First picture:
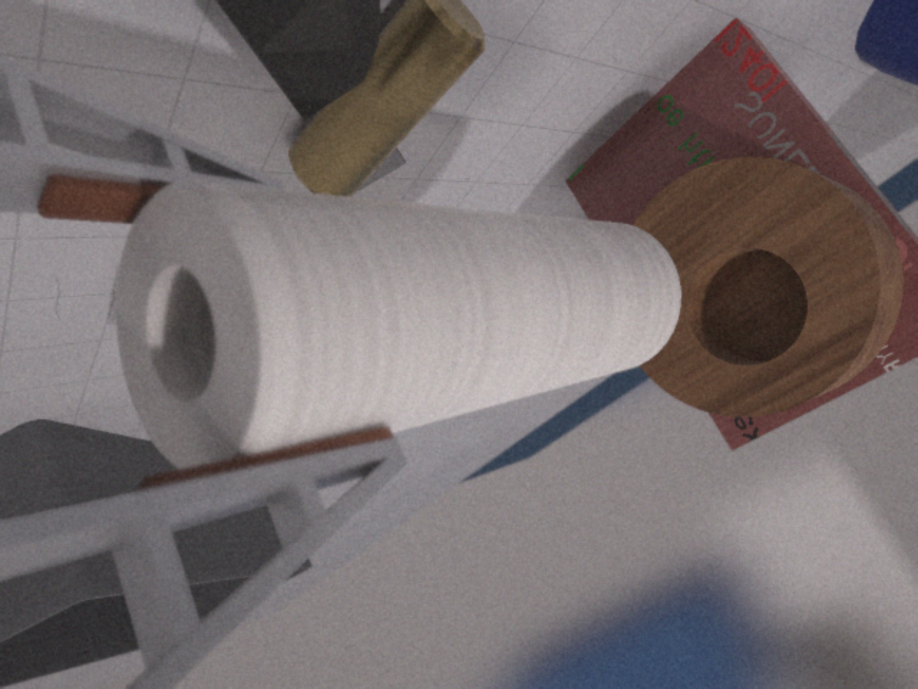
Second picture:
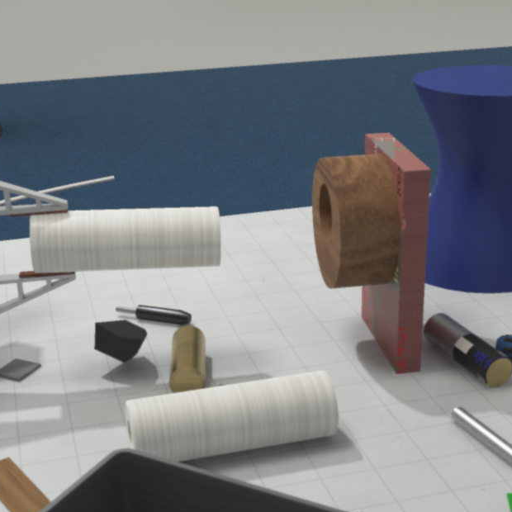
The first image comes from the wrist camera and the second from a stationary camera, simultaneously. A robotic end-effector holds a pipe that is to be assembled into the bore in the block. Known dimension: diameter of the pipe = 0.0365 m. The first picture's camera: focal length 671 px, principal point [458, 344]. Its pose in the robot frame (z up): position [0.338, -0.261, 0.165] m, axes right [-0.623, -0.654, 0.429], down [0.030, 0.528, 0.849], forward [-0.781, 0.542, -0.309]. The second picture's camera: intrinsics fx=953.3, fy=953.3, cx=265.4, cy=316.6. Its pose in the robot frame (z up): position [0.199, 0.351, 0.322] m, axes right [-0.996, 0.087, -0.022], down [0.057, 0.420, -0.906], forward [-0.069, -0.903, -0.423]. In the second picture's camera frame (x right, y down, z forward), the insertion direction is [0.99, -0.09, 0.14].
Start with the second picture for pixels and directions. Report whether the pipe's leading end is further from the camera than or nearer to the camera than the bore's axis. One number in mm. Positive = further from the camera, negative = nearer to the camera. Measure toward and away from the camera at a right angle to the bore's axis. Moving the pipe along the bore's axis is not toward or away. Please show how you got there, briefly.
The second picture: leading end at [218, 236], bore at [325, 212]
The first picture: leading end at [609, 297], bore at [743, 307]
Let g be the gap along the axis, d the offset away from the second picture's camera, and s the offset downward in the second picture
s ≈ 9.7 mm
In the second picture it looks 66.6 mm out along the axis: 0.98 g + 0.21 d = 66.6
In the first picture it looks -5.0 mm across the axis (down is positive): -0.75 d - 0.66 s = -5.0
Solving: g = 68.4 mm, d = -1.9 mm
Final answer: -1.9
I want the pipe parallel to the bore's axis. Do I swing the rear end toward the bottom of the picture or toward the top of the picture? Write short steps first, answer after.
Leading end at [218, 236]
50 mm back along its center line: [136, 239]
If it were straight, that would be at [136, 243]
The difference has a component of 3.7 px toward the top of the picture
At about 1.65 px/mm, that's 3.7 / 1.65 = 2.2 mm
Its rear end leans asin(2.2 / 50) = 3° that way, so its leading end points toward the bottom of the picture
Final answer: Down
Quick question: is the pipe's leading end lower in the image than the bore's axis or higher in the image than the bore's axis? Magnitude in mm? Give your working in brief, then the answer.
Leading end at [218, 236], bore at [325, 212]
Gap along the axis ≈ 68.4 mm
Pushed straight in, it lands at [327, 228]
Its miss has a component of 15.6 px toward the bottom of the picture
Scale that way ≈ 1.61 px/mm
Offset = 15.6 / 1.61 = 9.7 mm
Final answer: Lower, 9.7 mm
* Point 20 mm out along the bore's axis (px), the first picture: [719, 308]
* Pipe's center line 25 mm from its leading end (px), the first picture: [555, 302]
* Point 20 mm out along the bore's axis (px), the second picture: [293, 215]
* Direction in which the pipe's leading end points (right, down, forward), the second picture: [0.99, -0.04, 0.14]
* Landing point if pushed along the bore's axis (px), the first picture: [715, 293]
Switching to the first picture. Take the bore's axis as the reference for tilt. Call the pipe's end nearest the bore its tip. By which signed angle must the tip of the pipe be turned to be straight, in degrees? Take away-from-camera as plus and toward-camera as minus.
-2°
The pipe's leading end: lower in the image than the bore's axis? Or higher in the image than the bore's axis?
Higher
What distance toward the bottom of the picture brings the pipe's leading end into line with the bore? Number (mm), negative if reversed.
4.7
